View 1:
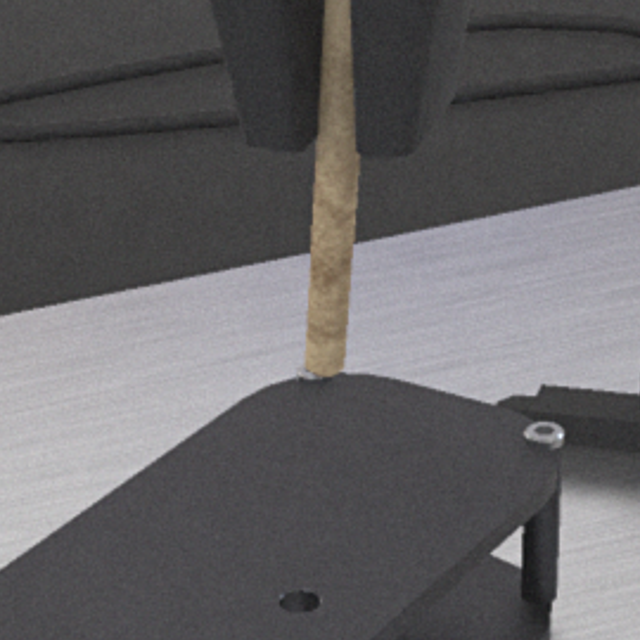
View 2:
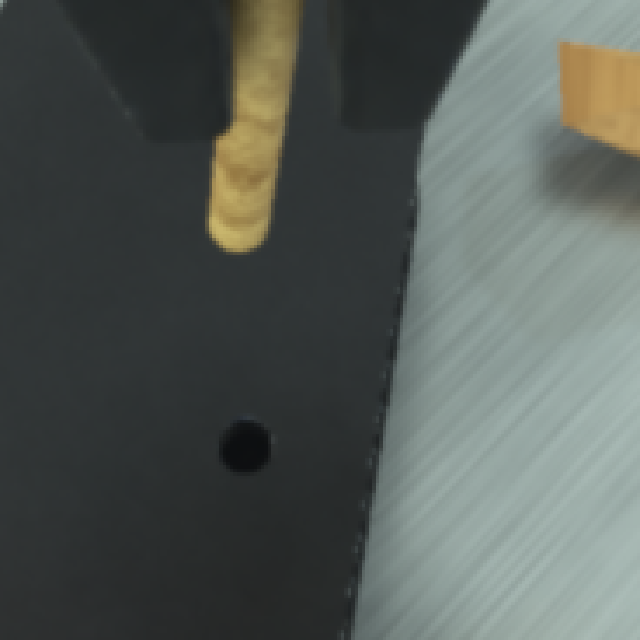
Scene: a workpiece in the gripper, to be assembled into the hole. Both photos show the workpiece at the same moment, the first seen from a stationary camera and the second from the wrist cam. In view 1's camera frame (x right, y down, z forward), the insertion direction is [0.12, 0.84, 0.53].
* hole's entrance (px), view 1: (299, 600)
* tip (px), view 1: (324, 369)
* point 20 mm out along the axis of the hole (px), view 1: (292, 456)
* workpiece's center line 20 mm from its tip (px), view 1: (334, 212)
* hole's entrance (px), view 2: (245, 445)
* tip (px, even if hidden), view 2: (238, 227)
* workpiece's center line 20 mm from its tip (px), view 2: (253, 105)
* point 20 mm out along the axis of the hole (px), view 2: (233, 362)
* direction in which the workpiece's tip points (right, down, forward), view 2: [-0.10, 0.56, 0.82]
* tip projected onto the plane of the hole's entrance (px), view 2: (253, 356)
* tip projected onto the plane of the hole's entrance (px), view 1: (331, 566)
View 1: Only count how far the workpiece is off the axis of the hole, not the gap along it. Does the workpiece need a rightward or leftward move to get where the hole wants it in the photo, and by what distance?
Leftward, 4.0 mm
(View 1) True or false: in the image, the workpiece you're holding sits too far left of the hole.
False
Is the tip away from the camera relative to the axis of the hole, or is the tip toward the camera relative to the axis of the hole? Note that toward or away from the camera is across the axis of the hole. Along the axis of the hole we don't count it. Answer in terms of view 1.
away
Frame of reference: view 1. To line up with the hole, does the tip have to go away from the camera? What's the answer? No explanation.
no
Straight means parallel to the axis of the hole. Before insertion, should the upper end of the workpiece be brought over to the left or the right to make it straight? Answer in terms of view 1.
left
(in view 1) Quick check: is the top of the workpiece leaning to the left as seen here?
No.
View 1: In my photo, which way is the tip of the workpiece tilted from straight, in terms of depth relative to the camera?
Away from the camera
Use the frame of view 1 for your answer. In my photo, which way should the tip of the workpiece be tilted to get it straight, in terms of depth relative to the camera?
Toward the camera
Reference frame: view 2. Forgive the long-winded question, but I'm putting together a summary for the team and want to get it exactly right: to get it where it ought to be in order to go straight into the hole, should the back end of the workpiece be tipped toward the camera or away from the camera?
Away
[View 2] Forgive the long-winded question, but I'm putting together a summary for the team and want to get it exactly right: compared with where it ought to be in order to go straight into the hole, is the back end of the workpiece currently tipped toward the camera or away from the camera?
Toward
